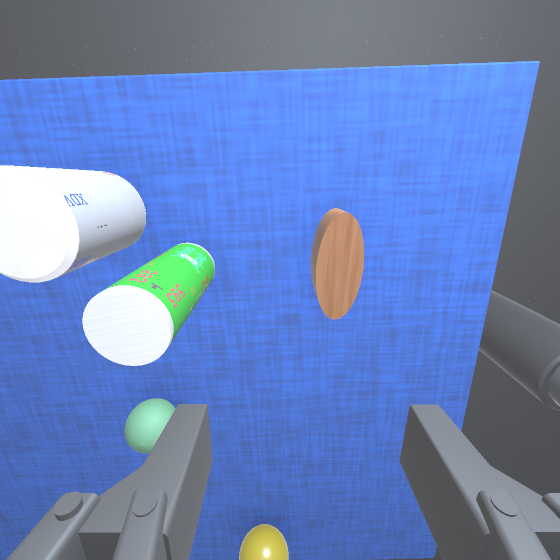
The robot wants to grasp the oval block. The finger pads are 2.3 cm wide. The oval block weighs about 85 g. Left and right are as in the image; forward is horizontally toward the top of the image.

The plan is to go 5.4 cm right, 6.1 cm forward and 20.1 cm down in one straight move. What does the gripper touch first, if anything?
Nothing
